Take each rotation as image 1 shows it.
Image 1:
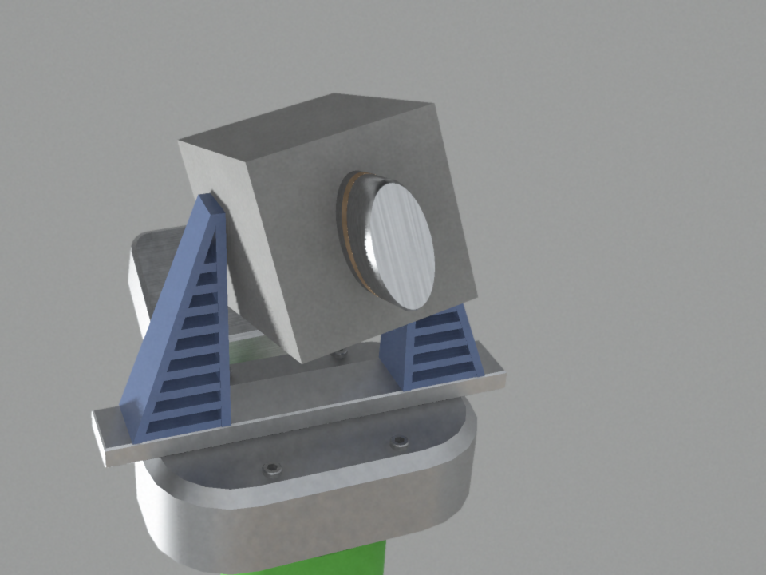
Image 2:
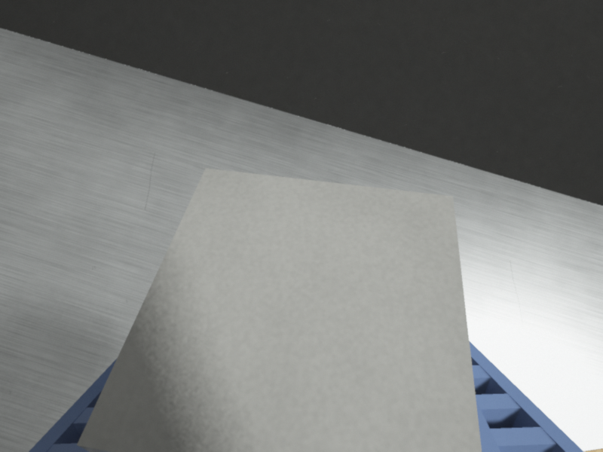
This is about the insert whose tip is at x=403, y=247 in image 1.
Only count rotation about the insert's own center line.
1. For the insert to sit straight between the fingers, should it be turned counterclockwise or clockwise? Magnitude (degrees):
Clockwise, 11 degrees

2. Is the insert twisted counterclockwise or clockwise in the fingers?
Counterclockwise
